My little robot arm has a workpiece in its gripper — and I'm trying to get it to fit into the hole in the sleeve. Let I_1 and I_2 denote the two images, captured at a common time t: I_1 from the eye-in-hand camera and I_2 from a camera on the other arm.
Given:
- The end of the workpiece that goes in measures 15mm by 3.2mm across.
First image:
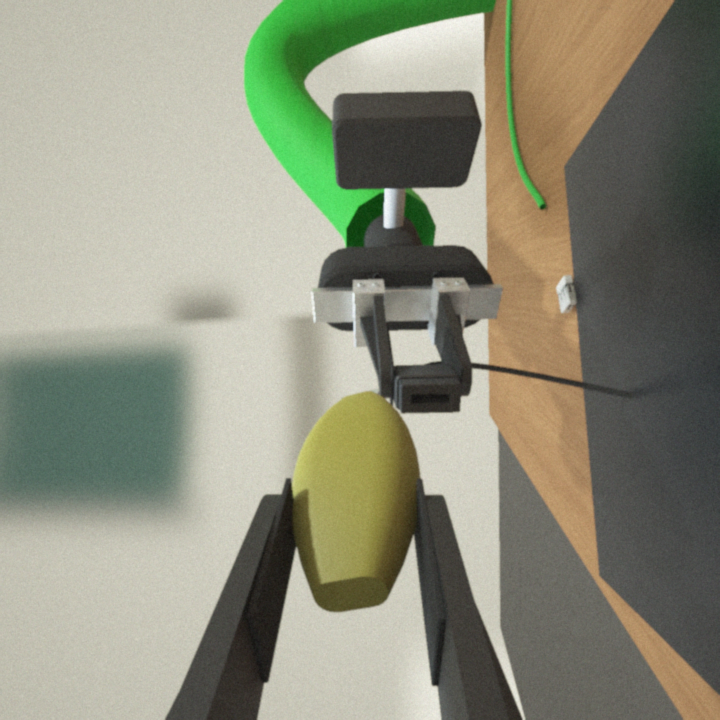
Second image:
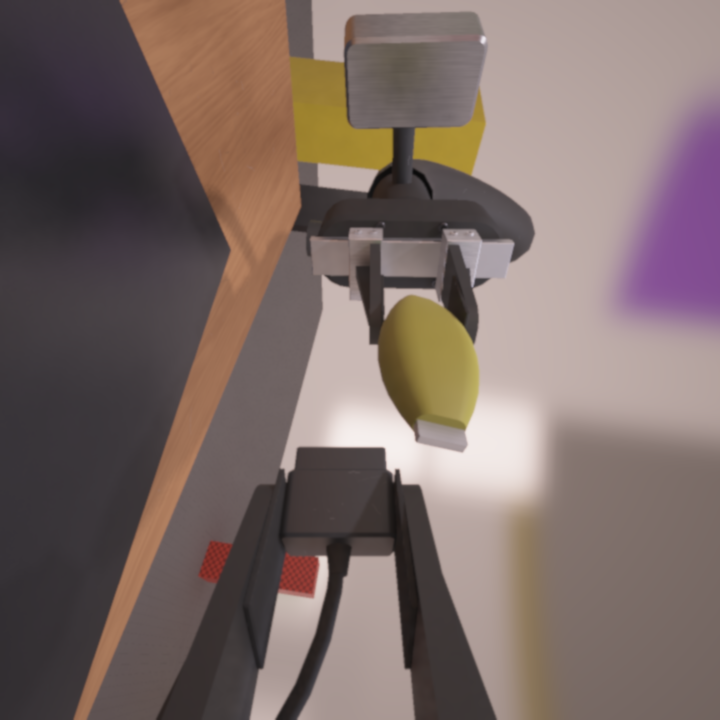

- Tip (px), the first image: (360,396)
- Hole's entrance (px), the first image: (430,398)
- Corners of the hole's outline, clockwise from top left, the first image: (411,395), (450,394), (449,402), (411,403)
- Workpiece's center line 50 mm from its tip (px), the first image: (355,488)
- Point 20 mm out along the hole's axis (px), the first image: (441,419)
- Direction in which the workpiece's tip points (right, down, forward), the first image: [0.03, -0.42, 0.91]
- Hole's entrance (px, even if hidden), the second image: (342,457)
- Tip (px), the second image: (441,444)
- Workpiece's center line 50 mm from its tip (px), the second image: (424,344)
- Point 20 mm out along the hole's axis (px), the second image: (344,400)
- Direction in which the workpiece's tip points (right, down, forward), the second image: [-0.04, 0.60, -0.80]
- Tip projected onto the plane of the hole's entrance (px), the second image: (443,452)
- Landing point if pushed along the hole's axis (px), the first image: (360,394)
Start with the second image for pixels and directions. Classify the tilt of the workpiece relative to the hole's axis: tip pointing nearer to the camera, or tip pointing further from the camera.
Nearer
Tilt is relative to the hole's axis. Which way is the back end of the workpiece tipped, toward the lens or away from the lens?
Away from the lens
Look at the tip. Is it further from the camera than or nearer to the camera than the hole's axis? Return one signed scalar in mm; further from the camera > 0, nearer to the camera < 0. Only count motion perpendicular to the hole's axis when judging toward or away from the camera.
0
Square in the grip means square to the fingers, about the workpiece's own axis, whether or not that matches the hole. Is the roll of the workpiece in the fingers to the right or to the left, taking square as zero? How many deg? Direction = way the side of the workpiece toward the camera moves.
Right, 16°
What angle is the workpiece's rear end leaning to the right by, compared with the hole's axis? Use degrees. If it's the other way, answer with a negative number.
1
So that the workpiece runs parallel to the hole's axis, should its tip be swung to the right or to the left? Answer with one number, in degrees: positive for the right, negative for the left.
1
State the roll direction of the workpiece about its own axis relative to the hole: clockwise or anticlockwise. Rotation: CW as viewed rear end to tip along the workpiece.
Anticlockwise
